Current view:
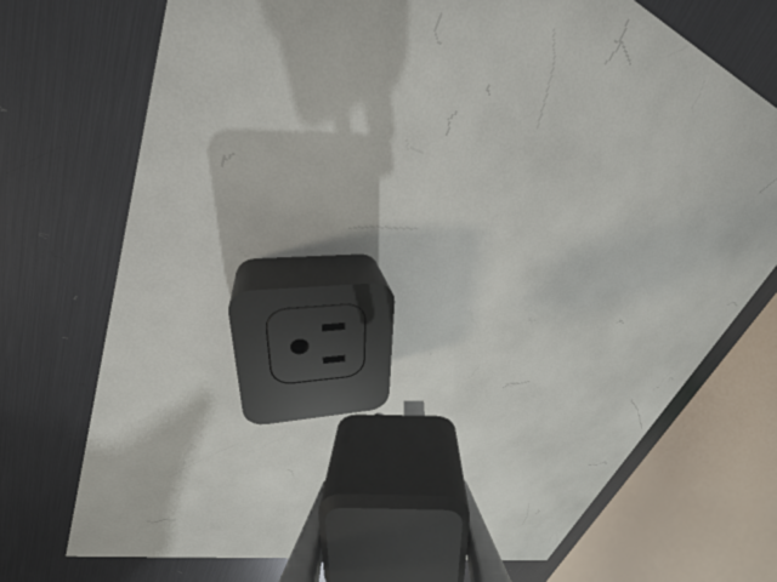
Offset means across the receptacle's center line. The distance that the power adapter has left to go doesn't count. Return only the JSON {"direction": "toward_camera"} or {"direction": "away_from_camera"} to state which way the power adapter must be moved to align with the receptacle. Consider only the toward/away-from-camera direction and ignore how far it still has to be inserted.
{"direction": "toward_camera"}

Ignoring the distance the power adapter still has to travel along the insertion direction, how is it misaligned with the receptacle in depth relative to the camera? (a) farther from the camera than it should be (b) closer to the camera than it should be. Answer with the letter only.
a

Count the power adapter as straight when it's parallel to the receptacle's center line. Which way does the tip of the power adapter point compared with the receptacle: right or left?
Right

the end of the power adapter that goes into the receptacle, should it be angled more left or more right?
left

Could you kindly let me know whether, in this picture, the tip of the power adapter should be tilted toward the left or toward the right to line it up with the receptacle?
The tip should be tilted toward the left.

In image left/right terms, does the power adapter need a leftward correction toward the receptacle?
Yes

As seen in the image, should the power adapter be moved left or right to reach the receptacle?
Left

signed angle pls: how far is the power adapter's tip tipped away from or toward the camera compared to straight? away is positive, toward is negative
+8°
